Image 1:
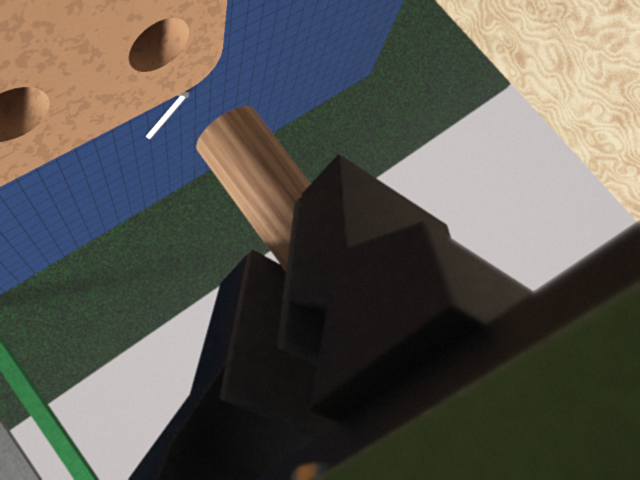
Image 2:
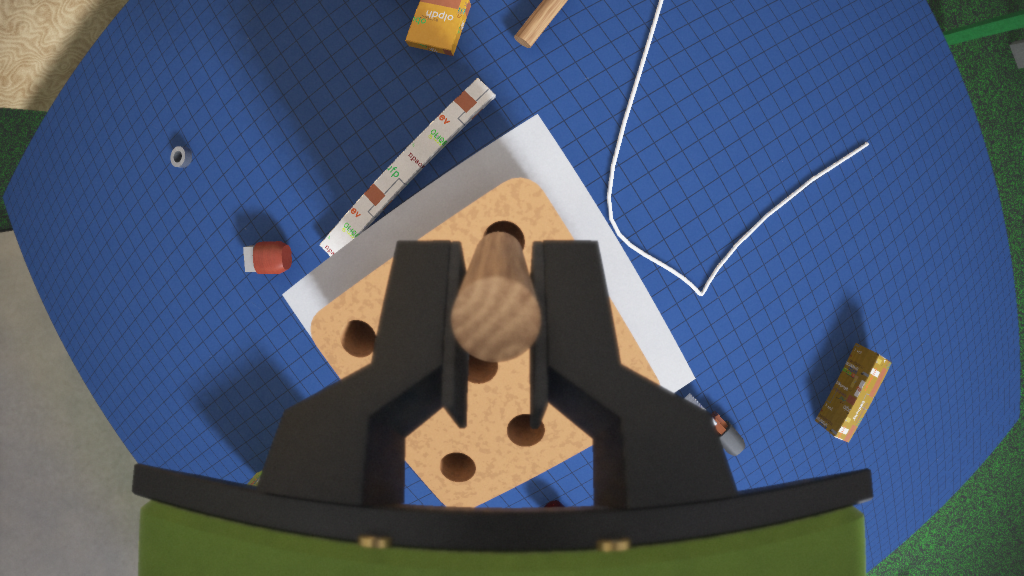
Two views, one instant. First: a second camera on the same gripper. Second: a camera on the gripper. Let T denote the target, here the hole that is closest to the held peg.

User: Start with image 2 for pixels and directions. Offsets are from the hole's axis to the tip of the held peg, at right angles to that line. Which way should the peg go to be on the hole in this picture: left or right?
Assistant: right
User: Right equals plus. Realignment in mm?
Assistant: 0.8 mm
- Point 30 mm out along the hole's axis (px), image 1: (258, 169)
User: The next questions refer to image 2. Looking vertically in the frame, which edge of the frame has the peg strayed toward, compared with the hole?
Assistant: The bottom edge
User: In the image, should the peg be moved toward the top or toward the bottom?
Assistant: Top
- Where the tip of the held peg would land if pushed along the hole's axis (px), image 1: (155, 42)
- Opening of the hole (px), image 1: (159, 45)
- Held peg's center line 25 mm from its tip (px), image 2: (498, 275)
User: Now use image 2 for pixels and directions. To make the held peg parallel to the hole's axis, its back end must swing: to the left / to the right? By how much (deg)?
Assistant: Left, 1 degree
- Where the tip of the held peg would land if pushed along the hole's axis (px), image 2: (500, 246)
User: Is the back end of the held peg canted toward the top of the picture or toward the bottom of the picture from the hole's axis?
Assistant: Down
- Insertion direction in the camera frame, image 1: [-0.62, -0.77, 0.14]
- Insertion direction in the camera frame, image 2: [0.00, -0.20, 0.98]
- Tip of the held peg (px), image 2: (498, 255)
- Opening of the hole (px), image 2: (503, 242)
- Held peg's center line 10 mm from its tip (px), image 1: (259, 174)
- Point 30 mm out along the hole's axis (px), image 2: (501, 254)
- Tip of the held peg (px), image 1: (226, 130)
